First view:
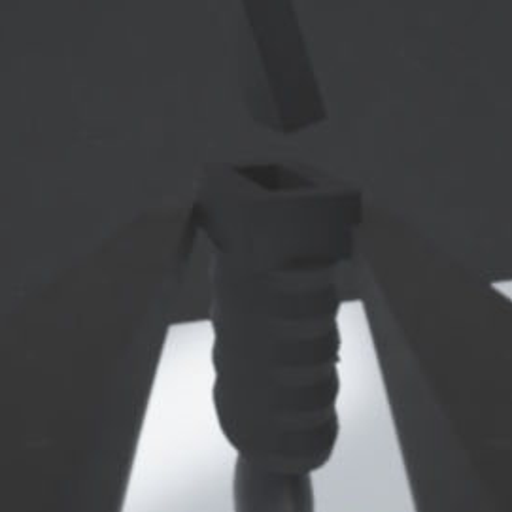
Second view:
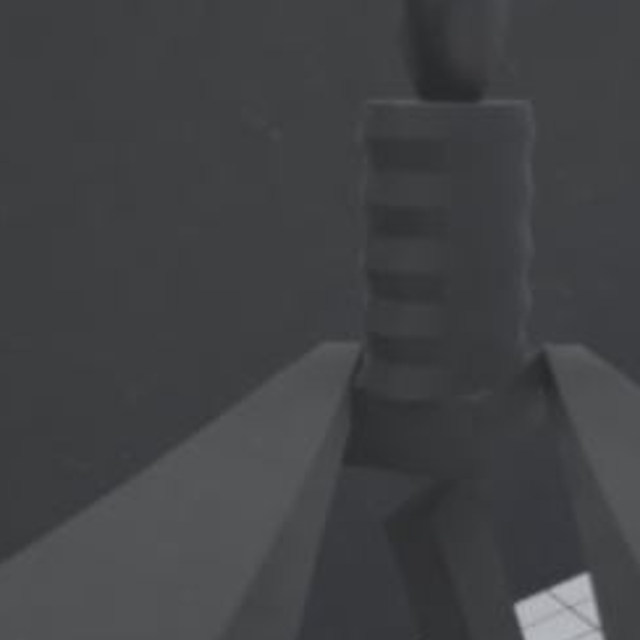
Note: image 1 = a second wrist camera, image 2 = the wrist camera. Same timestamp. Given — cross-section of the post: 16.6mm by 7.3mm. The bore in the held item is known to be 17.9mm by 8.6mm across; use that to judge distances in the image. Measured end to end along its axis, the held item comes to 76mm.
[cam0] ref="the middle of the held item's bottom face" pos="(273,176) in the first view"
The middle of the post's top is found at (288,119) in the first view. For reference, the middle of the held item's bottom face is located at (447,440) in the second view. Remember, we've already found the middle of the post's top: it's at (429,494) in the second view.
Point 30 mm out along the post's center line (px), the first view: (339,276)
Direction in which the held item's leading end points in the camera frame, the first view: [0.00, -0.97, -0.23]
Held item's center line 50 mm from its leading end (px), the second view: (451,62)
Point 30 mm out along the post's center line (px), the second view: (363,291)
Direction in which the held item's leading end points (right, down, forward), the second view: [-0.02, 0.98, 0.22]
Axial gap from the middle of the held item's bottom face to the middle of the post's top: 7 mm
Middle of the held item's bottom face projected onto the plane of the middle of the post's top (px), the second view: (463,491)
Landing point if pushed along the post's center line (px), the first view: (258,135)
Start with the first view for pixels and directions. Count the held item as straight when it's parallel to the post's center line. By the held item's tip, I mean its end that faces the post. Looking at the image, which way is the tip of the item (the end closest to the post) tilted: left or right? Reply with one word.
right
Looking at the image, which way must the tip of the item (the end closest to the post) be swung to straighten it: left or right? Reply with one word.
left
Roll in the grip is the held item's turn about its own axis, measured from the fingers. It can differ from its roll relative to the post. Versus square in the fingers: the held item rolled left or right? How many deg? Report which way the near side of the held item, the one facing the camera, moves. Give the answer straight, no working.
Right, 21 degrees
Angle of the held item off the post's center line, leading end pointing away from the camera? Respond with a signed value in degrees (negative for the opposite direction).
4
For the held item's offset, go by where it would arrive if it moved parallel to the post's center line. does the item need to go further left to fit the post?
no
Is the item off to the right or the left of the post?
It's off to the left.
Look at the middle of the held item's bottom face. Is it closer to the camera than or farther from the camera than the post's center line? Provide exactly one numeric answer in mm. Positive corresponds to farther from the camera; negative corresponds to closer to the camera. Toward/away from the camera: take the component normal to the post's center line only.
-3
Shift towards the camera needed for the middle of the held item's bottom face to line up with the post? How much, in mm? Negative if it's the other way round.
-3
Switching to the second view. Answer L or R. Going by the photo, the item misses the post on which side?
R
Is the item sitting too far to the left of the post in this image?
No
